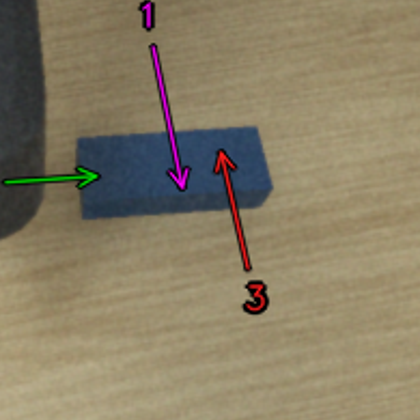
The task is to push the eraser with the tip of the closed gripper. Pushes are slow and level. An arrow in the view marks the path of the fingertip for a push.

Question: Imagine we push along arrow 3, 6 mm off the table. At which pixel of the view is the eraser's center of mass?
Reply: (169, 172)

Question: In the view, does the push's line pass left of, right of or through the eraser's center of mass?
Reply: Right of it

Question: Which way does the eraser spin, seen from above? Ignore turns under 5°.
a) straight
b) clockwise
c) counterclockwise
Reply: c
